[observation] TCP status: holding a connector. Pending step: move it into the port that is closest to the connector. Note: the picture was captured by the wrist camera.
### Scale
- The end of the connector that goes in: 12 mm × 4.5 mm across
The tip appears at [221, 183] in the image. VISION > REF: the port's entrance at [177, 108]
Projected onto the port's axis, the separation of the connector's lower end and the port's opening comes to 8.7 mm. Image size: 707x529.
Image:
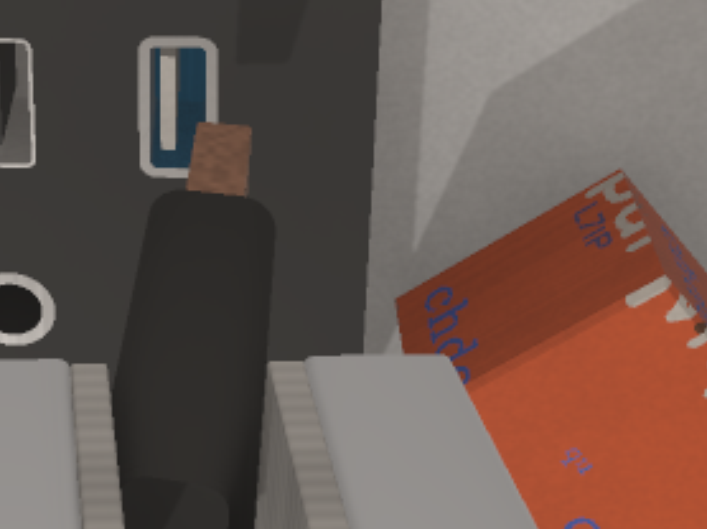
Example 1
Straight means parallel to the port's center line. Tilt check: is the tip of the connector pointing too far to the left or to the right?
right

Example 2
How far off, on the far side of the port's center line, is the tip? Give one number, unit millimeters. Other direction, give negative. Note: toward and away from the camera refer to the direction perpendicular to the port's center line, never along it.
2.0

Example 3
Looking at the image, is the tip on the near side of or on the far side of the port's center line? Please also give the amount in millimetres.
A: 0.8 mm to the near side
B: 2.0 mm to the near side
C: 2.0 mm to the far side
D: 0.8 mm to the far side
C

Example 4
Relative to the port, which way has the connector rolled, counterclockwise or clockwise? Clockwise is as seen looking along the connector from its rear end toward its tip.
clockwise

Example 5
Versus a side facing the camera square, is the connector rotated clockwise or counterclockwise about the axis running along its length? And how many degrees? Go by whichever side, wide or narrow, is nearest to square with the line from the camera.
counterclockwise, 4°
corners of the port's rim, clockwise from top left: [149, 46], [206, 47], [205, 169], [150, 167]
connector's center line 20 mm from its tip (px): [200, 333]
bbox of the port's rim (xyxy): [149, 46, 206, 169]
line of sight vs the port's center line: 31°
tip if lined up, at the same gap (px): [175, 161]
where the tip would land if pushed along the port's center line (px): [221, 129]
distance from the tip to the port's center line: 4.3 mm
